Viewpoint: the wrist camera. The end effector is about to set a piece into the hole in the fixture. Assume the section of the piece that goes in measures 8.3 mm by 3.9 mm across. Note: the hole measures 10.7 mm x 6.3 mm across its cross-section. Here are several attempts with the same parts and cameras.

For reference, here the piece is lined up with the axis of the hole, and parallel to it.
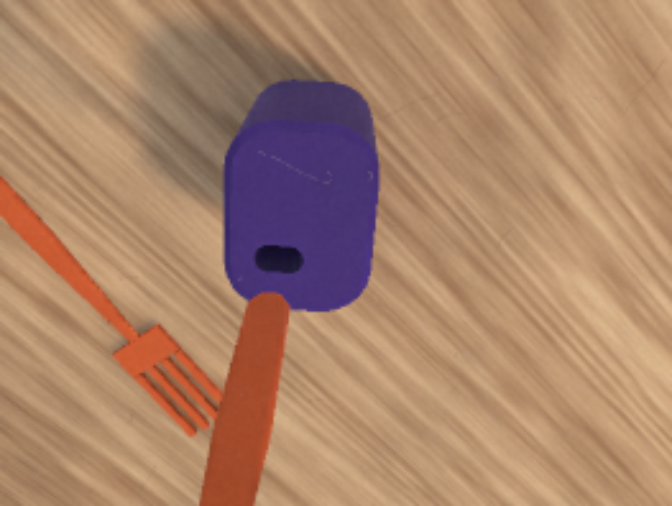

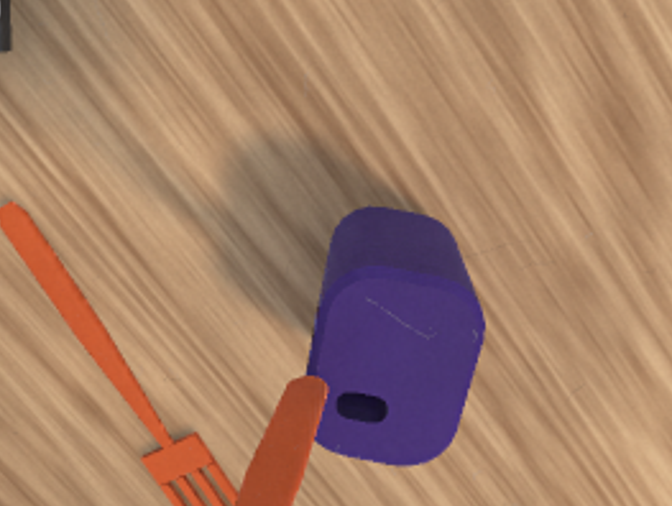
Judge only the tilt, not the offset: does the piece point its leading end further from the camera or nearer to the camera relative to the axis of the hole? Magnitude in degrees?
further, 10°
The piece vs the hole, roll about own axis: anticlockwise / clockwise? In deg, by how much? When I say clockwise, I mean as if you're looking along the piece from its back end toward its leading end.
anticlockwise, 14°
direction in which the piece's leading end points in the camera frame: [0.13, -0.16, 0.98]
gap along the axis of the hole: 0 mm

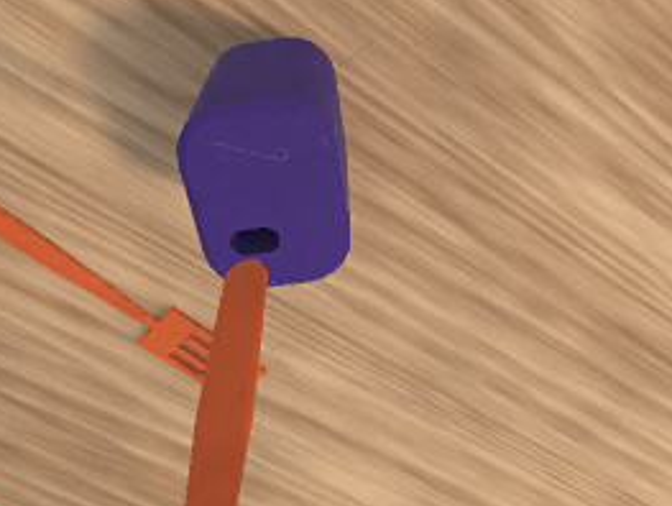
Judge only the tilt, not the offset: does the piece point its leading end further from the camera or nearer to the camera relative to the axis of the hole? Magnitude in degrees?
further, 2°
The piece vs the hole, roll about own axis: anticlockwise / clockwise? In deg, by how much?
anticlockwise, 6°
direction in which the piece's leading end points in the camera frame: [0.00, -0.51, 0.86]
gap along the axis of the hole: 17 mm

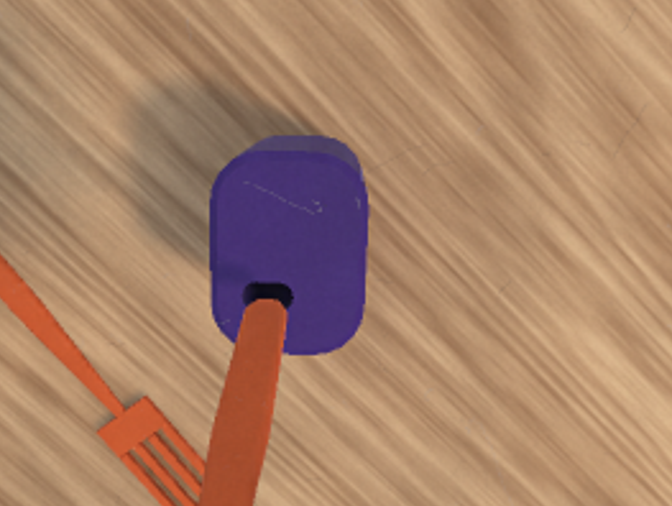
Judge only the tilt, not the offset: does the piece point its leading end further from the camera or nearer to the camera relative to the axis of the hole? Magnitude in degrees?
nearer, 9°
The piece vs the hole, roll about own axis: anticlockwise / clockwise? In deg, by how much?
clockwise, 2°
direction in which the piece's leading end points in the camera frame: [0.04, -0.40, 0.92]
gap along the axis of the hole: 9 mm

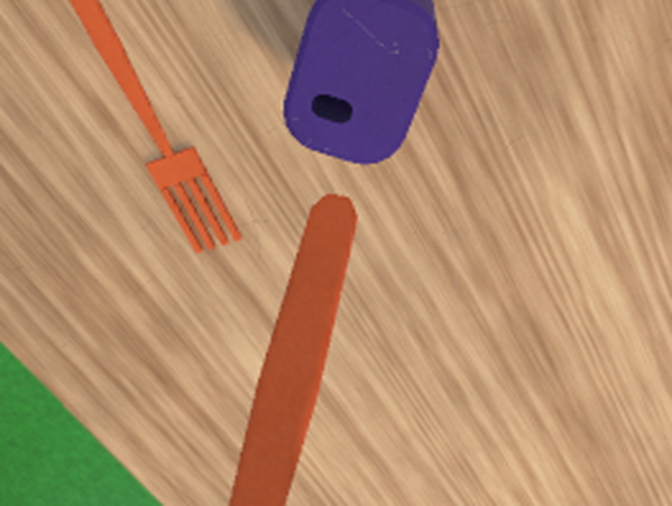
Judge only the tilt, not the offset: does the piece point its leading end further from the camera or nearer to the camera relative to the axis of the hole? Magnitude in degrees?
nearer, 12°
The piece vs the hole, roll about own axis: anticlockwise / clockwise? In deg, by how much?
anticlockwise, 10°
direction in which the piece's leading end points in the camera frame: [0.19, -0.69, 0.70]
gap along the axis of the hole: 60 mm

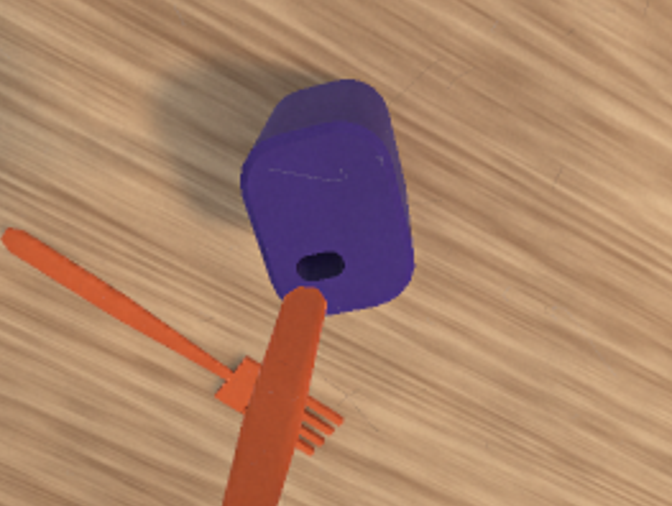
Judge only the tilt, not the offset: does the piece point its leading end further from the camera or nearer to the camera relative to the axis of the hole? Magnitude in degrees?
nearer, 1°
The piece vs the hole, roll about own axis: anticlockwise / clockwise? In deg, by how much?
clockwise, 19°
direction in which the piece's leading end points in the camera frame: [0.13, -0.43, 0.89]
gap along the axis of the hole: 19 mm
